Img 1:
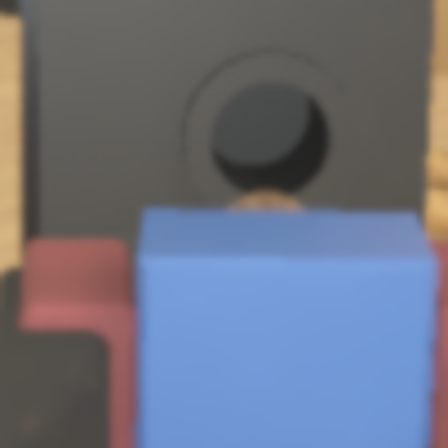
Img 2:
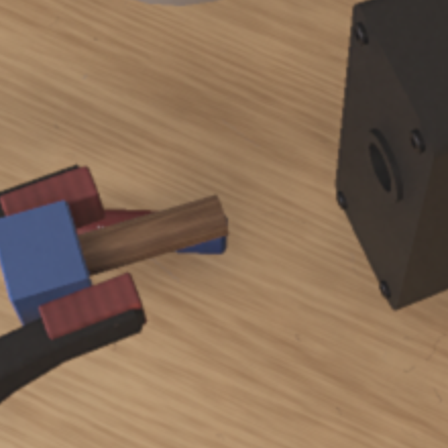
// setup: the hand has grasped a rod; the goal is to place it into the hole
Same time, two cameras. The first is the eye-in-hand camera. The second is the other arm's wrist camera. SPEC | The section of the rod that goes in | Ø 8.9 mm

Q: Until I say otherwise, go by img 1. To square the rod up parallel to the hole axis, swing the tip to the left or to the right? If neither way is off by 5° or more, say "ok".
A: ok

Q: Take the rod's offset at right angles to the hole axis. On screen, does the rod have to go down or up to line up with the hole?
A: Up

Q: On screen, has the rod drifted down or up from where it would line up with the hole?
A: Down

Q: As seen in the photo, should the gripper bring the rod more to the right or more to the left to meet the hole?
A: It should bring it more to the right.

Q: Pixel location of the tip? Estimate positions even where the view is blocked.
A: [265, 247]

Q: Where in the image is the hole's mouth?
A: [270, 140]

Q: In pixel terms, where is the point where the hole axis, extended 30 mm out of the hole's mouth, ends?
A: [306, 203]

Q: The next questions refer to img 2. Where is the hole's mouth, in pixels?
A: [380, 167]

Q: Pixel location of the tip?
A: [222, 214]

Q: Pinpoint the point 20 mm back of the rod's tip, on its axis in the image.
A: [129, 242]

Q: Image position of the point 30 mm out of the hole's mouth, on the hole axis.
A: [248, 216]

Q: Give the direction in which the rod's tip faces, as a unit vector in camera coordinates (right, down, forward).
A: [0.94, -0.28, 0.20]

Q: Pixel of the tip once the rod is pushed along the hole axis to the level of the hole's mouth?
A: [372, 159]

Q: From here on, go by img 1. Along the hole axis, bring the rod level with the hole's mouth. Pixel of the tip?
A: [231, 168]
